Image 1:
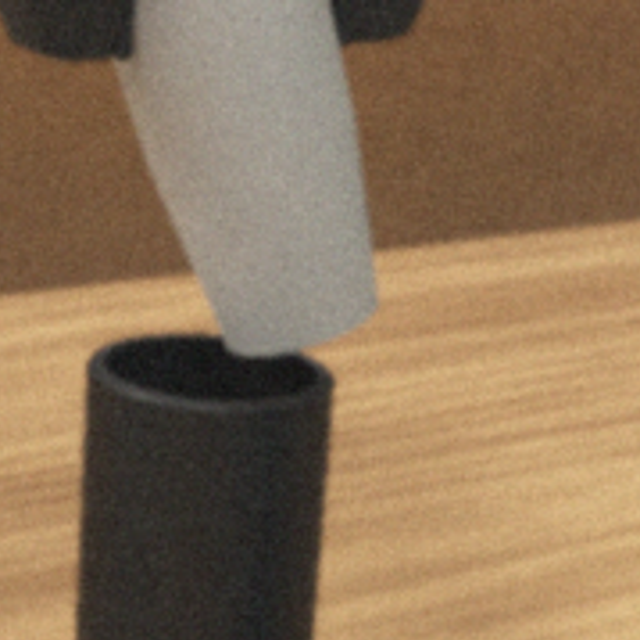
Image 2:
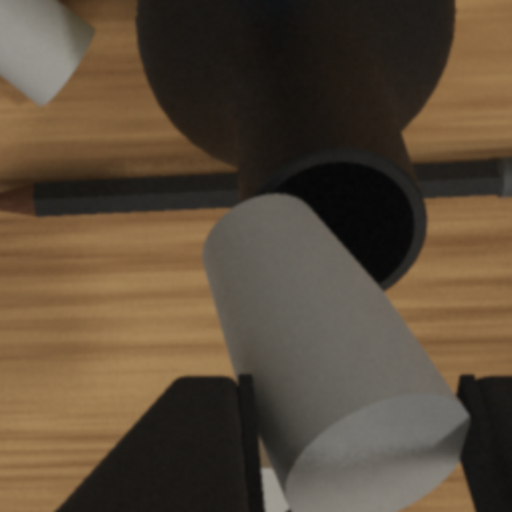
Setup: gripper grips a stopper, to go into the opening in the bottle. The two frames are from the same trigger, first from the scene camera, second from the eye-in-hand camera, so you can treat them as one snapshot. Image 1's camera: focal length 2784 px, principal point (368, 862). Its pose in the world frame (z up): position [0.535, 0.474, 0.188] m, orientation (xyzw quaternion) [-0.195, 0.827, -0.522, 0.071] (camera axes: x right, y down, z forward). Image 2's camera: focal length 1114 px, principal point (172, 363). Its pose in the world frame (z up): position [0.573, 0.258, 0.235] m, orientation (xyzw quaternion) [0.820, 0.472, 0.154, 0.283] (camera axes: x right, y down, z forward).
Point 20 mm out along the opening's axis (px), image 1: (224, 160)
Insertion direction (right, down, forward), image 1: [-0.09, 0.89, 0.45]
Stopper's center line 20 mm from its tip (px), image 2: (318, 351)
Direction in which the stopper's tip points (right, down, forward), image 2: [-0.29, -0.70, 0.66]

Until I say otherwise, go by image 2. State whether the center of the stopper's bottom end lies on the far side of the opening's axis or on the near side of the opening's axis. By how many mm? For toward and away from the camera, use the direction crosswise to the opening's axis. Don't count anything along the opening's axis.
2.4 mm to the near side

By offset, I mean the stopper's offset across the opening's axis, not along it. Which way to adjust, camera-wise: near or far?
Far.
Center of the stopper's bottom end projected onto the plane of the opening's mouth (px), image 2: (258, 229)
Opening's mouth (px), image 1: (211, 367)
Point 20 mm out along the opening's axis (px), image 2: (351, 322)

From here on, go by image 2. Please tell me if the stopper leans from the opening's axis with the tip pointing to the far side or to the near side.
Near side

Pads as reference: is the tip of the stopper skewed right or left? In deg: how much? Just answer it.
17 deg left
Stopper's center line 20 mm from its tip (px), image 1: (247, 125)
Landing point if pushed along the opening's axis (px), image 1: (299, 359)
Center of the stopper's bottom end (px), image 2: (259, 243)

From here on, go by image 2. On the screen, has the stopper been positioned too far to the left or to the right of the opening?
It has been positioned too far to the left.

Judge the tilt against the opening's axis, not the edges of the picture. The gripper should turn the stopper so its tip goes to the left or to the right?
So the tip goes to the right.

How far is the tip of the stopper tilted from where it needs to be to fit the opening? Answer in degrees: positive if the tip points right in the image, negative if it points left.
-16°
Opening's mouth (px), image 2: (334, 233)
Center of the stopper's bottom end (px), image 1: (302, 322)
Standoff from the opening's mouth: 3.7 mm

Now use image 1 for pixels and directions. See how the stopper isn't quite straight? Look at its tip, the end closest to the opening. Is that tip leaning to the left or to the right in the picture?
Right

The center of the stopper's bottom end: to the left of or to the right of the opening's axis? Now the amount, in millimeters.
8.5 mm right

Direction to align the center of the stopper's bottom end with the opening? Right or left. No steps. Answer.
Left
